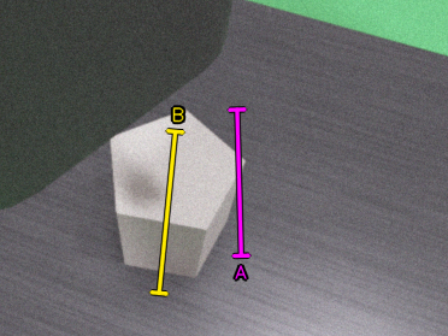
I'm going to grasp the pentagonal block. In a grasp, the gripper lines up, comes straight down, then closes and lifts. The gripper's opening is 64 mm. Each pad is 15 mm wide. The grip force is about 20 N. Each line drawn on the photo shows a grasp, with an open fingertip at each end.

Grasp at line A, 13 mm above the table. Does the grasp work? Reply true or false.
false
